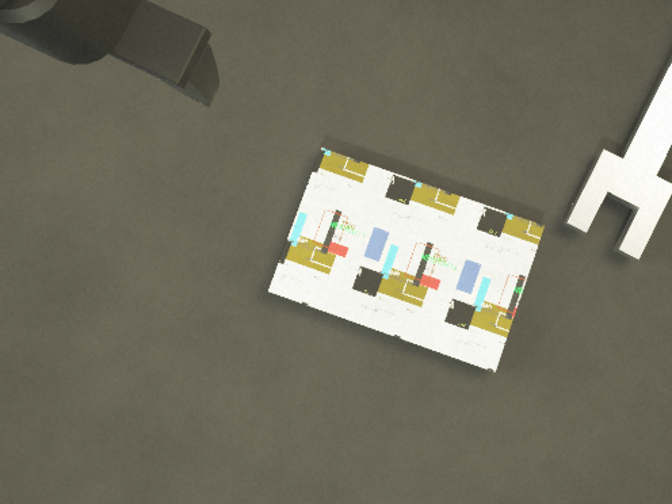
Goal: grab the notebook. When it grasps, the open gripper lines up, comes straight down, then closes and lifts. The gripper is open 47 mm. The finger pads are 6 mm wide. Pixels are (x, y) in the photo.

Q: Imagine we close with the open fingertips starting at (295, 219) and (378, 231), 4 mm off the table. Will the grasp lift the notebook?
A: No.
